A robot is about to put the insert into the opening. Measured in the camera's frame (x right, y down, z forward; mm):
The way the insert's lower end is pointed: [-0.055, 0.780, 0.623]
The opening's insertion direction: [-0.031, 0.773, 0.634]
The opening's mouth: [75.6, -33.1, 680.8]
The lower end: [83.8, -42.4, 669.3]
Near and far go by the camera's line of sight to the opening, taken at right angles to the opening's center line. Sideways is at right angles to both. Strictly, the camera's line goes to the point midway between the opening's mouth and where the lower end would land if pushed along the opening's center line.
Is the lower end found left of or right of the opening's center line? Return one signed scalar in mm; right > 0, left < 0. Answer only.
8.1
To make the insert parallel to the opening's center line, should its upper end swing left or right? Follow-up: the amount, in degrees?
left, 1 deg
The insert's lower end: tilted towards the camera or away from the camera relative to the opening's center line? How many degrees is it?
towards, 1 deg
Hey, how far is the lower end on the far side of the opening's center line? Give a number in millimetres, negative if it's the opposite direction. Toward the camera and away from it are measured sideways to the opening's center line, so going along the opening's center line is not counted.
-1.6
